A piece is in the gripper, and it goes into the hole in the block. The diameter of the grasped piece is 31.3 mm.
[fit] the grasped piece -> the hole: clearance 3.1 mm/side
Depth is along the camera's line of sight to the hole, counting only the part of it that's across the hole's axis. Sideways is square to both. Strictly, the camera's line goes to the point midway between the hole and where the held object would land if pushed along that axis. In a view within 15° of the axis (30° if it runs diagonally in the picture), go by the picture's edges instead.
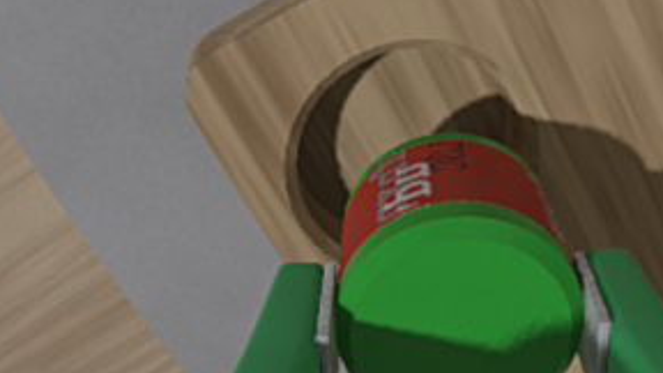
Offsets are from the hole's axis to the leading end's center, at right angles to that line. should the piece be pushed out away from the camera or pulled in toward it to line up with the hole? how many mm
pulled in toward the camera, 6.9 mm

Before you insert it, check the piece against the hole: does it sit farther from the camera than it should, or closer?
Farther

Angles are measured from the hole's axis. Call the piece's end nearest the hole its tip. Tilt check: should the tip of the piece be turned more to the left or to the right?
left

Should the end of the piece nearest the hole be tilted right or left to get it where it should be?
left

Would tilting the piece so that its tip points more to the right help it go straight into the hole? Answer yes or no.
no
